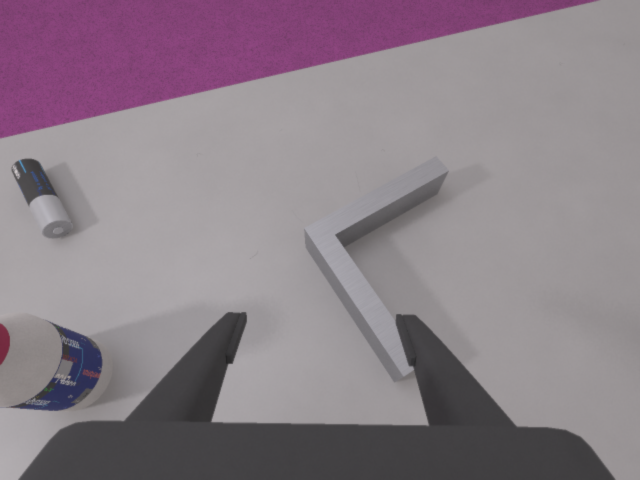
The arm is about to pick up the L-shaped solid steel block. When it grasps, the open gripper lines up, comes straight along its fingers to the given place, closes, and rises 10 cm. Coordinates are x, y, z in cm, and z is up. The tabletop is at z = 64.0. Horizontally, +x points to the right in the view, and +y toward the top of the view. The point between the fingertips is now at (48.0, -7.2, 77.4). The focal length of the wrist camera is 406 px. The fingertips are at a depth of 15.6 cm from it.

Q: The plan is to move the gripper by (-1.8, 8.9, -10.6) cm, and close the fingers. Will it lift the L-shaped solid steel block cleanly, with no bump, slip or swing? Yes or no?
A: No
